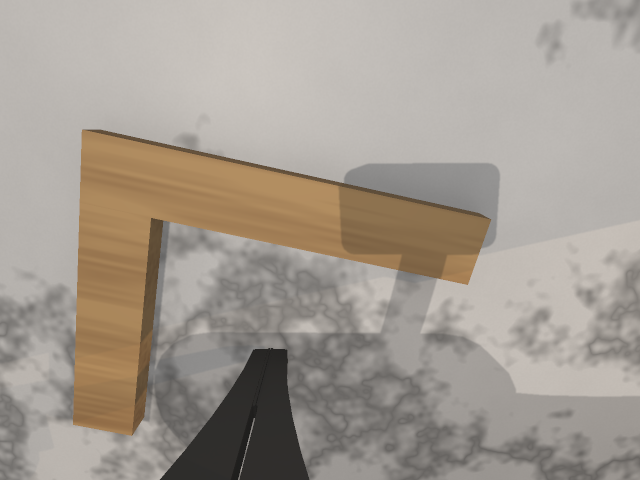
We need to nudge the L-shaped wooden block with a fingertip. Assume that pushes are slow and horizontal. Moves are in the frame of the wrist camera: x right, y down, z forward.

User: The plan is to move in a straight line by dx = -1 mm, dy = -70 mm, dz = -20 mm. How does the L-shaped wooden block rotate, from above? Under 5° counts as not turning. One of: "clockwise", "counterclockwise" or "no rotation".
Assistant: counterclockwise

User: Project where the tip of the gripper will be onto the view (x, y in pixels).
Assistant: (260, 161)

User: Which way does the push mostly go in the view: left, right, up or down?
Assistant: up

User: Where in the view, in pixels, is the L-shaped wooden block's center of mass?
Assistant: (212, 258)

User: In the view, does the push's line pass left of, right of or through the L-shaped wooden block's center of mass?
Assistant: Right of it

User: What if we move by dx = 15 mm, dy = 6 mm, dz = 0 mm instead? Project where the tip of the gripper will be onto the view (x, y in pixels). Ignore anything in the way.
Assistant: (309, 369)
